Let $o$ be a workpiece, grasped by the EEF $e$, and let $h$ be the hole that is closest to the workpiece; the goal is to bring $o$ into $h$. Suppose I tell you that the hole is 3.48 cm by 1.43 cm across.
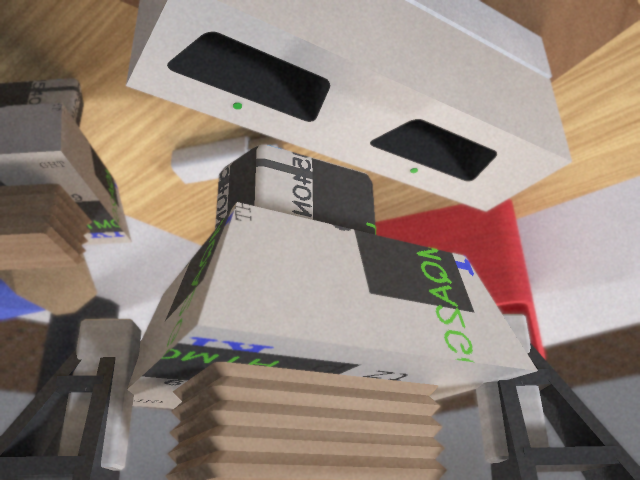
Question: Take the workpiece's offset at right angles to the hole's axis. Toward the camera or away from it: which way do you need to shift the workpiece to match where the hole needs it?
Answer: Toward

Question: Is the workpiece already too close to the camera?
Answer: No

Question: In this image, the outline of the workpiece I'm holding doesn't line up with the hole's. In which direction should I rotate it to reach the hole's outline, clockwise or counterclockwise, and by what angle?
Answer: Clockwise, 4°.

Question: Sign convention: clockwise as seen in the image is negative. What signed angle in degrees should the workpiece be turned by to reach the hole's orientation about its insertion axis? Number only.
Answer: -4

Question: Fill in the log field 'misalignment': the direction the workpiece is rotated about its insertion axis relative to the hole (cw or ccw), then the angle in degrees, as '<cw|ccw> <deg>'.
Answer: ccw 4

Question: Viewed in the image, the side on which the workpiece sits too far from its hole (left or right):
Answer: Right

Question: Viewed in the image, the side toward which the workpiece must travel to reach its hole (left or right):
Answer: Left

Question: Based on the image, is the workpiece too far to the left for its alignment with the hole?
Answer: No
